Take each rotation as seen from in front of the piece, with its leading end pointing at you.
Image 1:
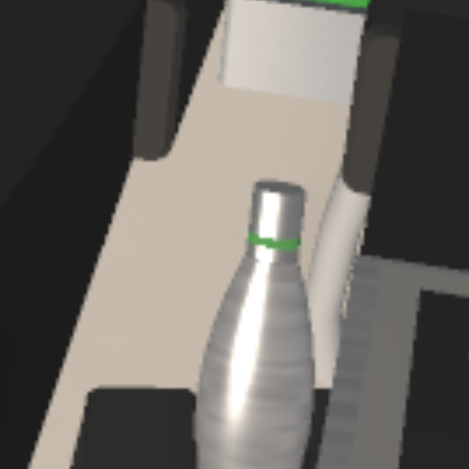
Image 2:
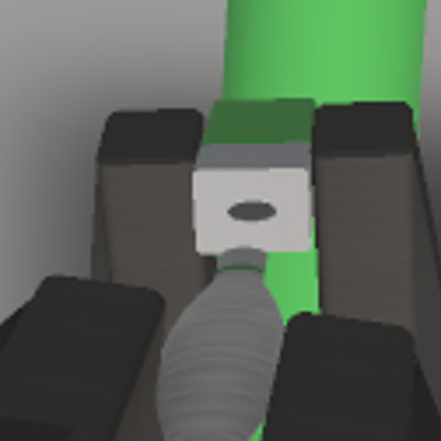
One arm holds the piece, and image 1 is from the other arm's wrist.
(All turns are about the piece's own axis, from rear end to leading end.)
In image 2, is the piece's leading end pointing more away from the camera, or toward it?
Away

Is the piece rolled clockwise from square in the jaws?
Yes
